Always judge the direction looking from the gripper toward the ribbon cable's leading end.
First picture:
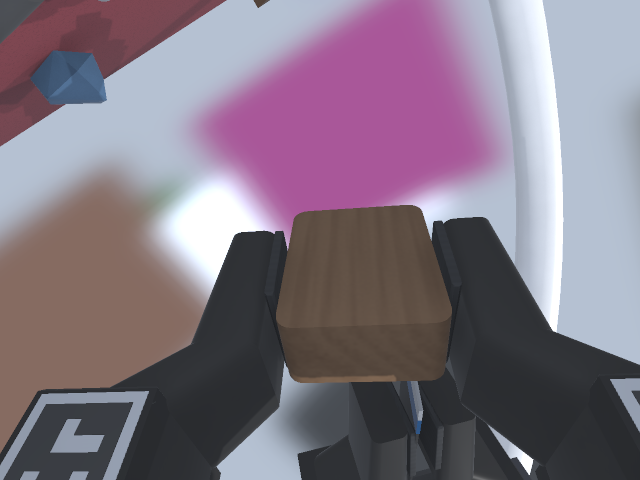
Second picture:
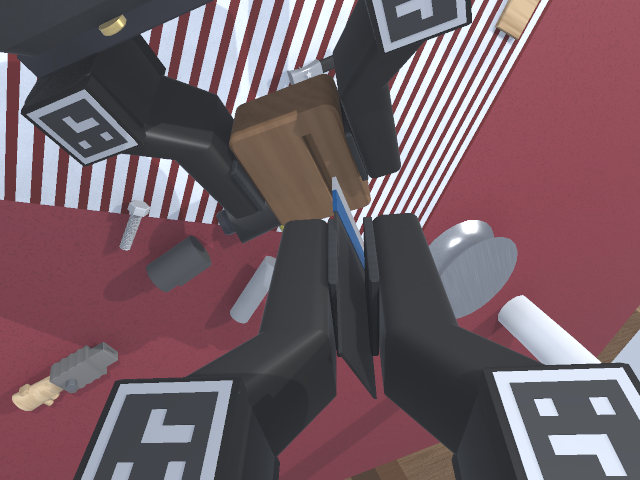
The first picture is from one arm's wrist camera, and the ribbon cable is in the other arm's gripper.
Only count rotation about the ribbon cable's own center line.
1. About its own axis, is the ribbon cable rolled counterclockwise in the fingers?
Yes
